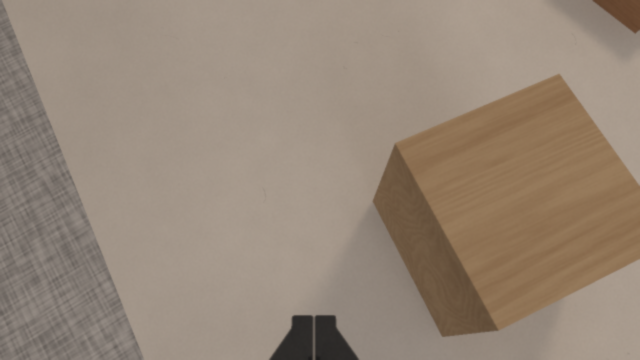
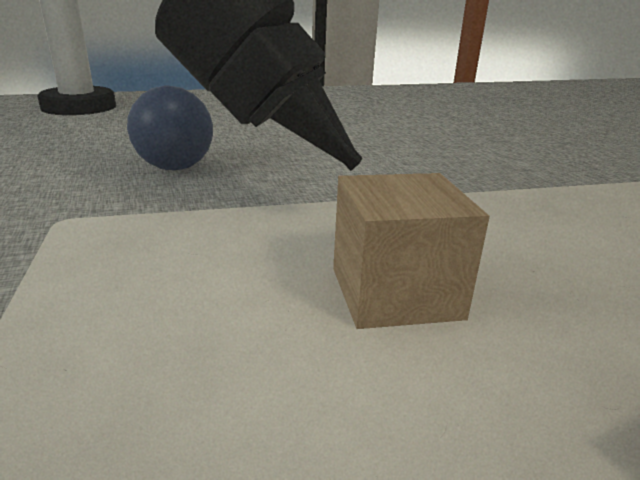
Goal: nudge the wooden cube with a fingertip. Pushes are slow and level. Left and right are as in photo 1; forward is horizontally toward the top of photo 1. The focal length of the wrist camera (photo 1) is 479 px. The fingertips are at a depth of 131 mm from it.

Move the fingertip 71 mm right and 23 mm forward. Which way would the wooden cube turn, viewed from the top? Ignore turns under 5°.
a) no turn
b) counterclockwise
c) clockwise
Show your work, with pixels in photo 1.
The push goes from (313, 325) to (556, 242).
In photo 1, it goes mostly right.
The center of mass is at (495, 216). Projected to the push's height, it's at (519, 198).
The push's line passes below the center of mass.
Pushing right, below the center of mass, turns it counterclockwise.
Answer: b

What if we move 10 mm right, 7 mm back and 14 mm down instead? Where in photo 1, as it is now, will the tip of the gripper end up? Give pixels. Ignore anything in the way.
(346, 350)

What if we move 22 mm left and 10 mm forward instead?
(234, 288)
